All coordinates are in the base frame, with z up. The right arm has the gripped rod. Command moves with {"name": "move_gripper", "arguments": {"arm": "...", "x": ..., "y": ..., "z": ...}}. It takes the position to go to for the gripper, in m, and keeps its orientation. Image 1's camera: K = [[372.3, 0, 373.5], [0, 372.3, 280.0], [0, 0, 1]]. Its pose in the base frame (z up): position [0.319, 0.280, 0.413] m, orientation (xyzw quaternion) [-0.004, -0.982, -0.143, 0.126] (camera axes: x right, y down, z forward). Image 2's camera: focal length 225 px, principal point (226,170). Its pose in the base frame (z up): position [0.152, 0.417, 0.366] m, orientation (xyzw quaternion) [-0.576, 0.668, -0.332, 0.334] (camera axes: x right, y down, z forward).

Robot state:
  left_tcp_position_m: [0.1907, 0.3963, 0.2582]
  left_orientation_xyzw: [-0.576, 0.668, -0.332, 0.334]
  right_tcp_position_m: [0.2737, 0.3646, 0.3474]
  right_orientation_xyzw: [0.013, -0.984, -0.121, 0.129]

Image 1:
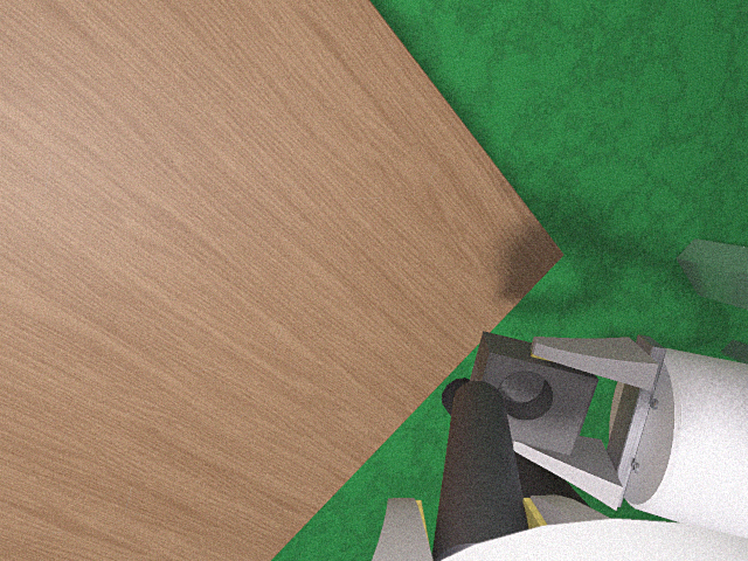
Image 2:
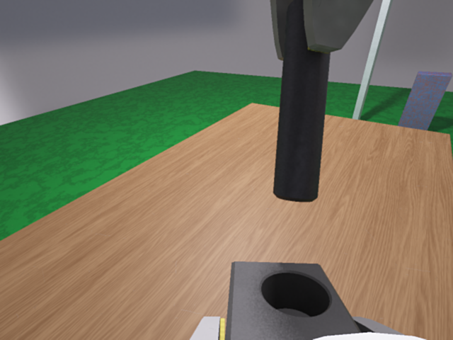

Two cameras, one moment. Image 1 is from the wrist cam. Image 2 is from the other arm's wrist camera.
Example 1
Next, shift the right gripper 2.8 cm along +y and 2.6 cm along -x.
{"name": "move_gripper", "arguments": {"arm": "right", "x": 0.2477, "y": 0.3926, "z": 0.3474}}
